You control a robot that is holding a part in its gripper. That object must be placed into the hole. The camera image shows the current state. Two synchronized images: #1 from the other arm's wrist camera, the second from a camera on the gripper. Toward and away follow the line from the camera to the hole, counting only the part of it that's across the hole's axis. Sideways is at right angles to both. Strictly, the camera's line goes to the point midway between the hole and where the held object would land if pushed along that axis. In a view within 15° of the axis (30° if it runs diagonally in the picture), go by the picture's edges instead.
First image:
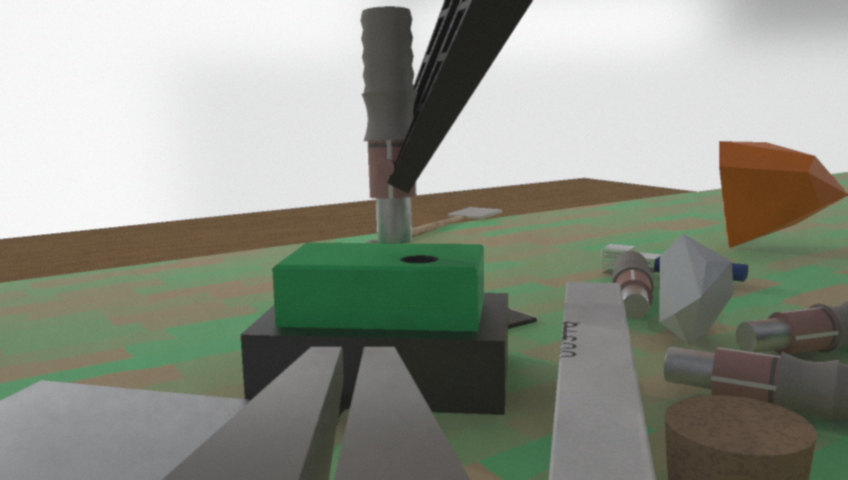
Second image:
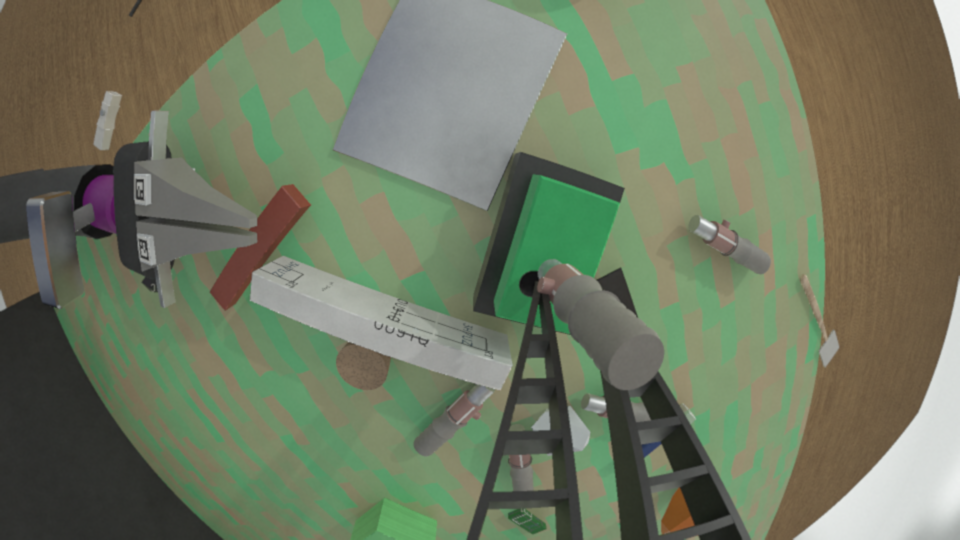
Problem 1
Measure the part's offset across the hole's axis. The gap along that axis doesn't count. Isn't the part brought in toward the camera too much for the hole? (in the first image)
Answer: No
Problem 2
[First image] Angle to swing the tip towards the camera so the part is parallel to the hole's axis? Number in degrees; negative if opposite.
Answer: -4.8
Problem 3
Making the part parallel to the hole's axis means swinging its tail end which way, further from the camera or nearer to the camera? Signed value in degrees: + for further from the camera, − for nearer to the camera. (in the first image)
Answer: -4.8
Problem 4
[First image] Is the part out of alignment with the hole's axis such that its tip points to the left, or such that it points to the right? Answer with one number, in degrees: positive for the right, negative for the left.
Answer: 0.9
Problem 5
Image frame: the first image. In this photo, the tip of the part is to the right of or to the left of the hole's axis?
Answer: left
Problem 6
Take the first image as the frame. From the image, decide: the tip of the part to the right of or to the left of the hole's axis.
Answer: left
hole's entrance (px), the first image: (419, 259)
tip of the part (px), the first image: (395, 241)
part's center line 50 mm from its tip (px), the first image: (389, 97)
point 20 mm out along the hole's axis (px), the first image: (418, 201)
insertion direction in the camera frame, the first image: [0.02, 0.98, 0.20]
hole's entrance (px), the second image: (532, 284)
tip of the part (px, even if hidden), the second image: (550, 271)
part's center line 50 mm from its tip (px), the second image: (594, 316)
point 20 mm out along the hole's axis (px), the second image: (540, 299)
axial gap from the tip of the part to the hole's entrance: 5 mm
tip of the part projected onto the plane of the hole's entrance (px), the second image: (548, 268)
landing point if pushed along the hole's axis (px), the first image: (395, 256)
